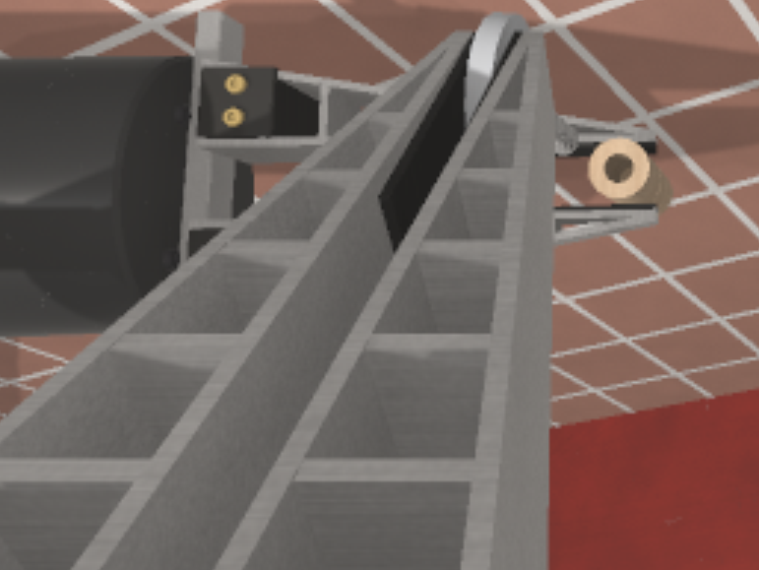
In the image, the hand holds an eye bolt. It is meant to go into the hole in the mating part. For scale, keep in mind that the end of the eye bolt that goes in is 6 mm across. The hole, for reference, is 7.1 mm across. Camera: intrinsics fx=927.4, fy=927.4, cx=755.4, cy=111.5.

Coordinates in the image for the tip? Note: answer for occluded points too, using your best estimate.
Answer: (564, 140)
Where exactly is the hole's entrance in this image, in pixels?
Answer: (618, 168)
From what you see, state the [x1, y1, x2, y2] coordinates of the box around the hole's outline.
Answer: [604, 153, 633, 182]
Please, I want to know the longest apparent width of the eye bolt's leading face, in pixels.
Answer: 30
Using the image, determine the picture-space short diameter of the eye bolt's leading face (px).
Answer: 29
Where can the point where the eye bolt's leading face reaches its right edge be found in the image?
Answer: (578, 140)
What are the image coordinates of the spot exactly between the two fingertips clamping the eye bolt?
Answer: (506, 75)
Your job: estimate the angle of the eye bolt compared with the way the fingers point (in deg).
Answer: 43
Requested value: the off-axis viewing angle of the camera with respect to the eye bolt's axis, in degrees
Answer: 16
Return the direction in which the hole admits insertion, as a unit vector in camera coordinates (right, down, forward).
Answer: [0.01, 0.20, 0.98]
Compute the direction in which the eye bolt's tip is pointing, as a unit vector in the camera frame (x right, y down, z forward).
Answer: [0.01, 0.20, 0.98]
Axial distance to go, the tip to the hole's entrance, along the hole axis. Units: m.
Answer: Hard to tell from nearly end-on: probably 0.0240 to 0.0480 m. A look from the side would settle it.
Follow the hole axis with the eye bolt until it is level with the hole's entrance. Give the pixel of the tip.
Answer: (600, 168)
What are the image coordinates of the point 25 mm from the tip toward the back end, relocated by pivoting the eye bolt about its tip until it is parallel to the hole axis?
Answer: (531, 116)
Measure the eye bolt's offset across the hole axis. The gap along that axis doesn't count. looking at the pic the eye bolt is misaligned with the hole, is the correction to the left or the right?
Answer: to the right
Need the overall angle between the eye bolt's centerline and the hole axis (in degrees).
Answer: 0
